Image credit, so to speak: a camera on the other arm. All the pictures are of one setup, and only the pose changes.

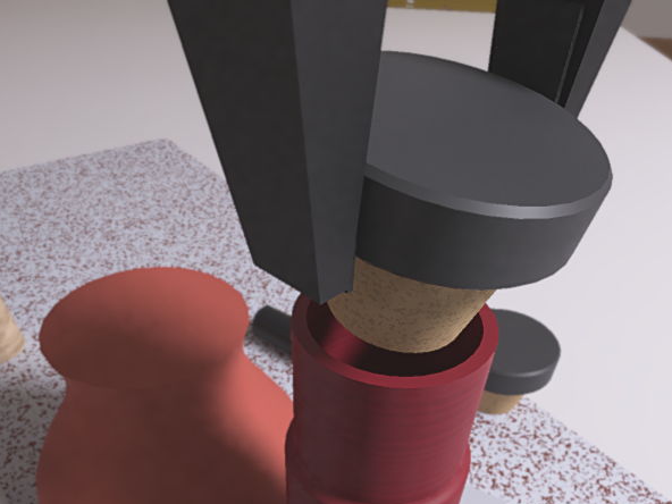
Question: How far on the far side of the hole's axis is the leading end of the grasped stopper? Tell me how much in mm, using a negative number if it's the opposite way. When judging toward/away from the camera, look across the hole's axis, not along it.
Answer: -2.2
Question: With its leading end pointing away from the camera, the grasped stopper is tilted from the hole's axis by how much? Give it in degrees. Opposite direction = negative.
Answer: 4
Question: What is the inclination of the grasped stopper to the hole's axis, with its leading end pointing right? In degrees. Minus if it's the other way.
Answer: -9

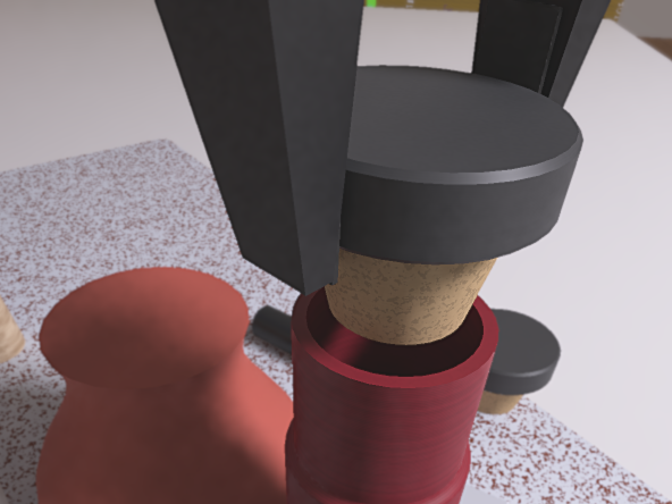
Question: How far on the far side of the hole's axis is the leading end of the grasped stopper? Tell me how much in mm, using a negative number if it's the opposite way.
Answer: 0.0
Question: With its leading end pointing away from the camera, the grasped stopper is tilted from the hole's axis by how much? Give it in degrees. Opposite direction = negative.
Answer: 0
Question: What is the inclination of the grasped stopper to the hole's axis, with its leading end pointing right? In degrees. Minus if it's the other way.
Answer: 0

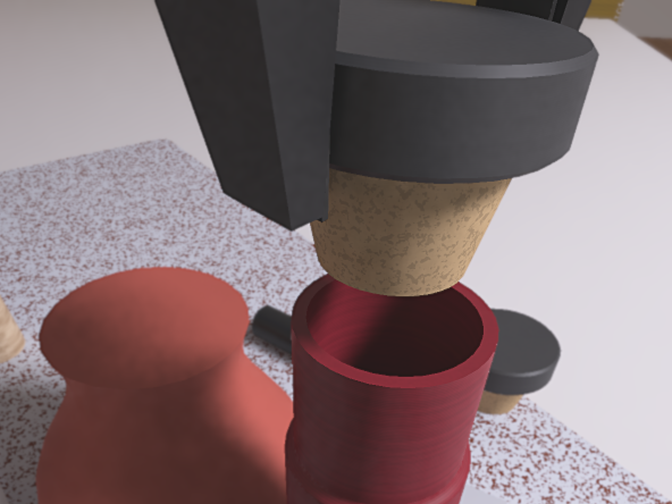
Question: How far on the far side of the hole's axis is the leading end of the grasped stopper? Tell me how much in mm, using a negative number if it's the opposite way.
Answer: -2.4
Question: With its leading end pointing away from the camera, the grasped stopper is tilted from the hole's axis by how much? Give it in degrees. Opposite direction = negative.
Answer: -2
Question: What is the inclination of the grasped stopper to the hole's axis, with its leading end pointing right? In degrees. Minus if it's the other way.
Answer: 0

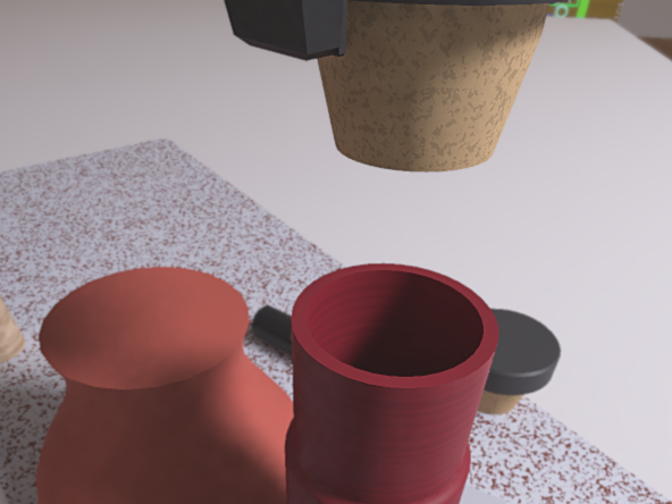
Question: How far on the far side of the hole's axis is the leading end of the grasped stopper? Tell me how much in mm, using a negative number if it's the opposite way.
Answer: 6.9
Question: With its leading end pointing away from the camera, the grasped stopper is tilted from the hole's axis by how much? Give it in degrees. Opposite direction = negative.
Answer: -4
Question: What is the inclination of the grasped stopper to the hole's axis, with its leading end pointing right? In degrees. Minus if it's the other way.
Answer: 2

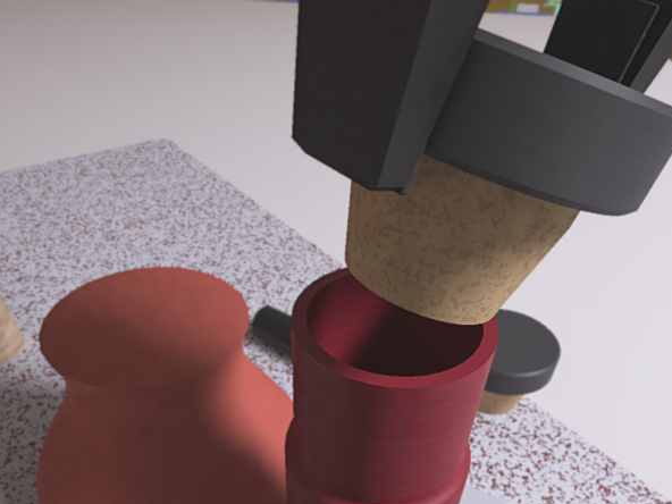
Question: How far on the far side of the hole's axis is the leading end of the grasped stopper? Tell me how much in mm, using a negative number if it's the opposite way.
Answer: -10.0
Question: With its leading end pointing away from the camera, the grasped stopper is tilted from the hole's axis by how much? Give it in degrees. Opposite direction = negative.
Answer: -11
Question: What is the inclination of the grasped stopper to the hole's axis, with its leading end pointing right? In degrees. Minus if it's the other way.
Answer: -14

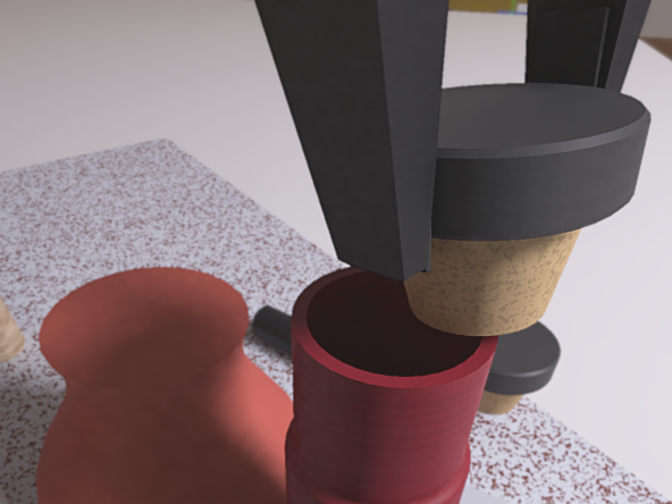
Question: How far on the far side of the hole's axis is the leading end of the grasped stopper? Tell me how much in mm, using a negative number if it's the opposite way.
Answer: 6.5
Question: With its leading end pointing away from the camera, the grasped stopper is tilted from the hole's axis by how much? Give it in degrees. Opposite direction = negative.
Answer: -5
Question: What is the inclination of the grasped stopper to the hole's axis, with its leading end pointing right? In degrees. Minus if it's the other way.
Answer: 9

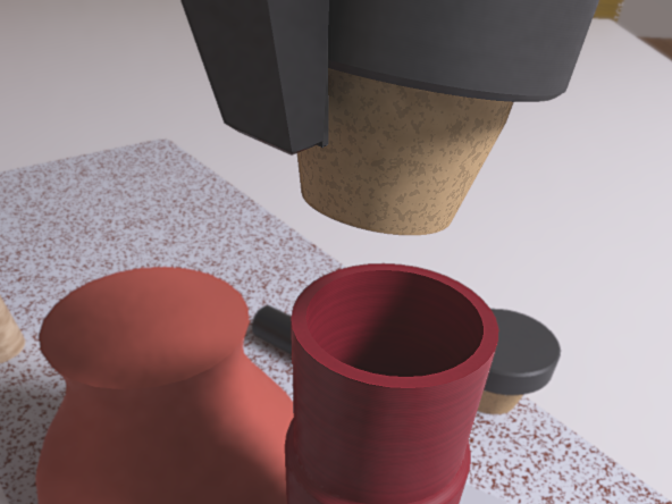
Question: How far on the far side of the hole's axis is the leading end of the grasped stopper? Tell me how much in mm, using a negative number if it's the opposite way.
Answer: 2.1
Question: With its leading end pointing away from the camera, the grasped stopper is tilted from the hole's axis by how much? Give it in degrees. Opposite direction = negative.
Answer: -7
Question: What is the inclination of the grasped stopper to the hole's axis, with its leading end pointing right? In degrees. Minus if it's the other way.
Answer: -6

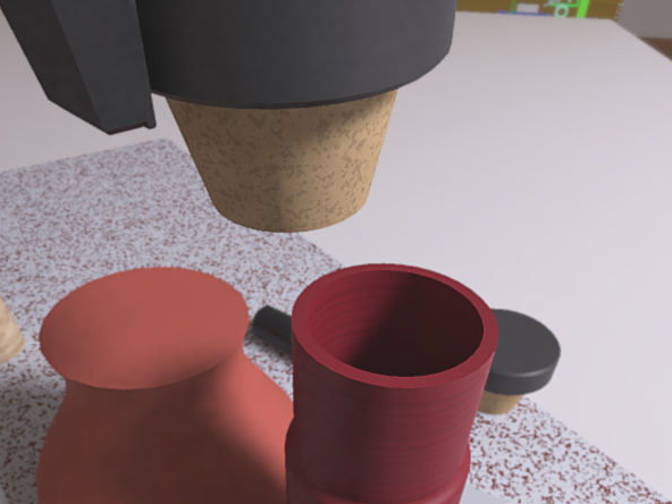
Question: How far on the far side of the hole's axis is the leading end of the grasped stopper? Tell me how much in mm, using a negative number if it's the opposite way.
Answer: 1.2
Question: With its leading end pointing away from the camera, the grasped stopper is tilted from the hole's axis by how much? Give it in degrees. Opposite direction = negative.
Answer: 4
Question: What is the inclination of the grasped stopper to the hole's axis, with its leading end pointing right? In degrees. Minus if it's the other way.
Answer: 3
